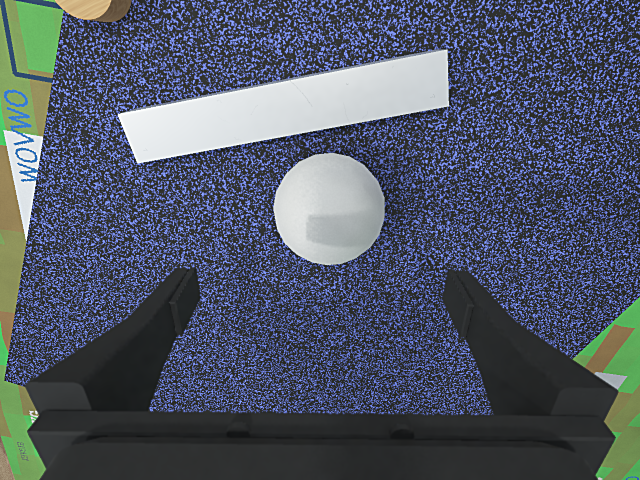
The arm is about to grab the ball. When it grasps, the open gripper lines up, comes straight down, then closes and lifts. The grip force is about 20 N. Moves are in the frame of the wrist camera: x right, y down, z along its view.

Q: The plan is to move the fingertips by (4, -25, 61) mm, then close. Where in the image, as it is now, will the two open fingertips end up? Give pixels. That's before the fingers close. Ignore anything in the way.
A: (242, 225) and (416, 227)

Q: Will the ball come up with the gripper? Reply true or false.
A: false
